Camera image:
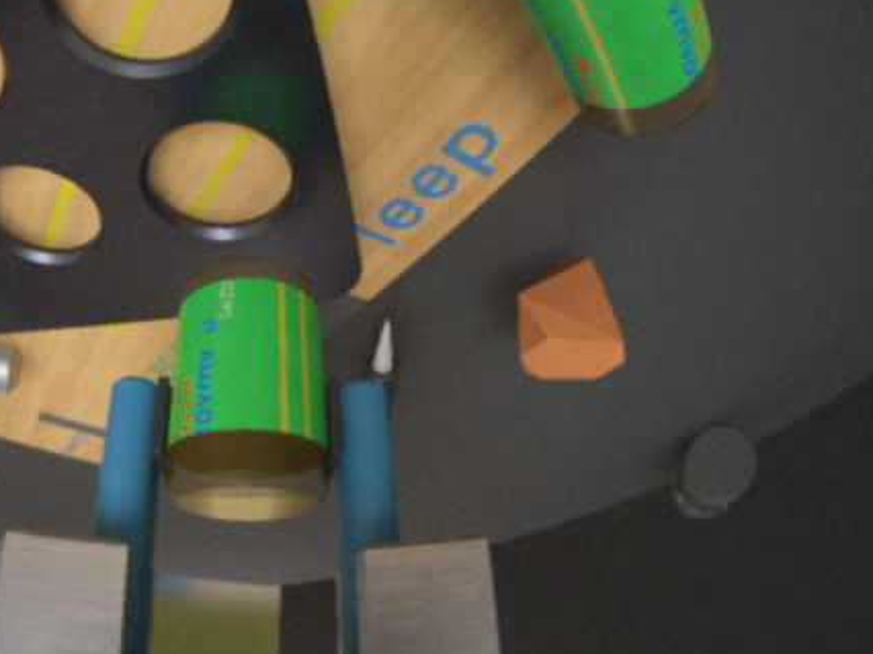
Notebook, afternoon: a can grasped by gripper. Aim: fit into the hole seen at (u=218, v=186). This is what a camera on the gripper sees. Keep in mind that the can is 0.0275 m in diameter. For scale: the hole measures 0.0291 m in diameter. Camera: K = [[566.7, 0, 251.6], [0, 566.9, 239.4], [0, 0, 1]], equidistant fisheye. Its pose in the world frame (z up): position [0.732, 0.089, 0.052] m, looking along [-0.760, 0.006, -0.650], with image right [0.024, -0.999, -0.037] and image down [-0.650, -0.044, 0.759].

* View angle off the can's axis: 55 degrees
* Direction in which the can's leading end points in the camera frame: [0.01, -0.76, 0.65]
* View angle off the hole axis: 44 degrees
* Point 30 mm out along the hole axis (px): (204, 314)
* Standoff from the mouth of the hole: 14.0 mm
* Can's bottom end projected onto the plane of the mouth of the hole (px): (252, 240)
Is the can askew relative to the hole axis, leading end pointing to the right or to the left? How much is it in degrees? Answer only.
2 degrees left
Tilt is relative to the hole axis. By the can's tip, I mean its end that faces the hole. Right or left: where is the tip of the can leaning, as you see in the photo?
left
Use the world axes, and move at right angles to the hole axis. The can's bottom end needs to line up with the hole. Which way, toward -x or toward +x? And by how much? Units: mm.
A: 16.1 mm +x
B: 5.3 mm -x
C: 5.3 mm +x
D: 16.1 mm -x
A
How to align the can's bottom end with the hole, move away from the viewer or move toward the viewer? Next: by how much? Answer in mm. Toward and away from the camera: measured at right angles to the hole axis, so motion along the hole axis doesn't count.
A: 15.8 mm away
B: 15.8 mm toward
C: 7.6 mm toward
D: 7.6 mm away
B
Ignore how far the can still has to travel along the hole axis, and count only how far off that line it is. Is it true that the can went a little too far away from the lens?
Yes
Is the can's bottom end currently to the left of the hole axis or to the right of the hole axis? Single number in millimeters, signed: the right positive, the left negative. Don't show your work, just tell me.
+7.9
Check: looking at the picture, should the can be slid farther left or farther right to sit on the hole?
Farther left
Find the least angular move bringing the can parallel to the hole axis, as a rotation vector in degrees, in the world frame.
[-2, 0, 0]
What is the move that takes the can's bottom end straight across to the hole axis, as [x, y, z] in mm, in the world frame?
[16.1, 7.1, 0.0]
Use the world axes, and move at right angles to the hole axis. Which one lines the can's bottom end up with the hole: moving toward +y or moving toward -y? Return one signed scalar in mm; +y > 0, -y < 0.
+7.1
